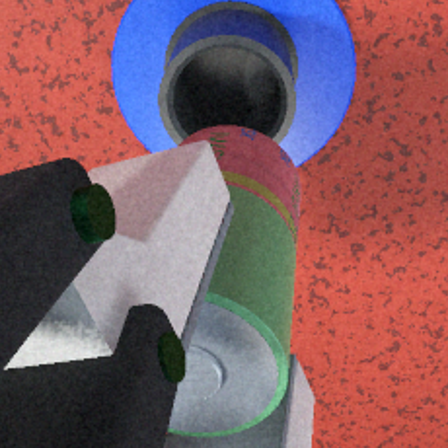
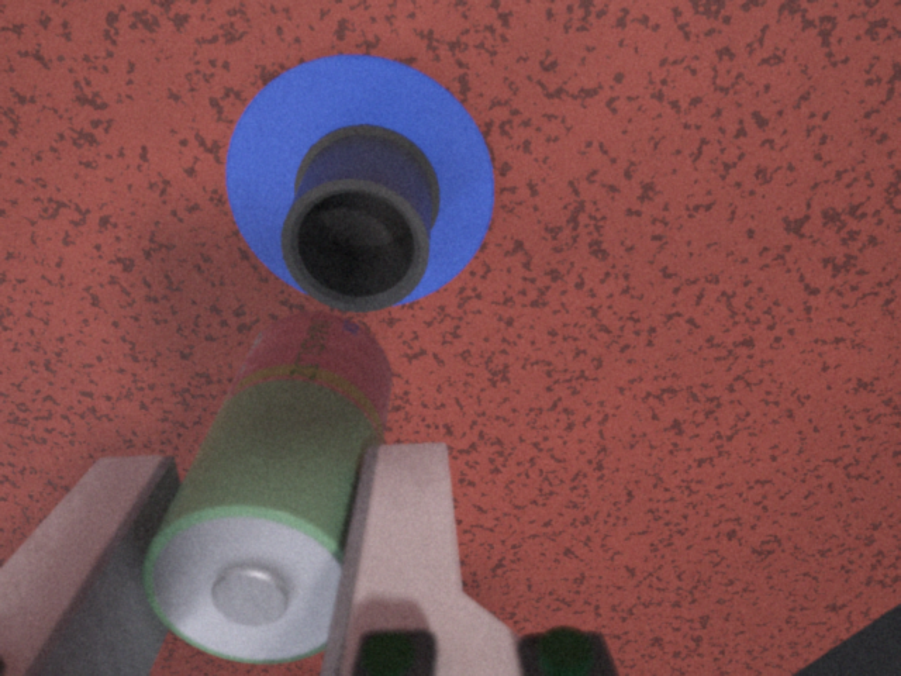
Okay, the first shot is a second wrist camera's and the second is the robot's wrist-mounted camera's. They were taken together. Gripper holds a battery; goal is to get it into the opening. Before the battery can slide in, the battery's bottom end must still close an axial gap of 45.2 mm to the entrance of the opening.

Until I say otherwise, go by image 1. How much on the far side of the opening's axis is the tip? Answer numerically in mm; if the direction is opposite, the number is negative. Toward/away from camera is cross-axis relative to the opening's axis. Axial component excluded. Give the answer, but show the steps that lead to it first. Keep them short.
Image 1: tip at (231, 189), opening at (226, 102)
Image 2: tip at (319, 376), opening at (355, 249)
Let g be the gap along the axis, d the offset away from image 1's camera, and s the offset to the right in image 1
s ≈ 2.5 mm
In image 1 it looks 15.8 mm out along the axis: 0.33 g + 0.94 d - 0.02 s = 15.8
In image 2 it looks 23.4 mm out along the axis: 0.47 g - 0.07 d + 0.88 s = 23.4
Solving: g = 45.3 mm, d = 1.0 mm
Final answer: 1.0
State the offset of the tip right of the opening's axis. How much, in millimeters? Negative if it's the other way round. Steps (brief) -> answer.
Tip at (231, 189), opening at (226, 102)
Gap along the axis ≈ 45.2 mm
Pushed straight in, it lands at (237, 106)
Its miss has a component of 10.4 px right
Scale that way ≈ 4.13 px/mm
Offset = 10.4 / 4.13 = 2.5 mm
Final answer: 2.5
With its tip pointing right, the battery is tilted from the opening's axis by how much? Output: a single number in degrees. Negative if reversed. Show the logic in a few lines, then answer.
Tip at (231, 189)
50 mm back along its center line: (187, 370)
If it were straight, that would be at (223, 362)
The difference has a component of 36.2 px left
At about 7.83 px/mm, that's 36.2 / 7.83 = 4.6 mm
Its tail end leans asin(4.6 / 50) = 5° that way, so its tip points right
Final answer: 5
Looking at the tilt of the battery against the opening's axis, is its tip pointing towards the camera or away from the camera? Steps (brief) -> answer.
If it were straight, the battery would be seen about 26° from end-on
It's seen about 29° from end-on
Its tail end leans 29 - 26 = 3° away from the camera, so its tip points towards the camera
Final answer: towards
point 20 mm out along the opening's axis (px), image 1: (223, 133)
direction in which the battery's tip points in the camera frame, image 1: [-0.05, -0.40, 0.91]
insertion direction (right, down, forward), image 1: [-0.14, -0.37, 0.92]
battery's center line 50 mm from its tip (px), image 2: (251, 592)
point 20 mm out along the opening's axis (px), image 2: (344, 294)
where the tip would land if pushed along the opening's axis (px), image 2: (348, 257)
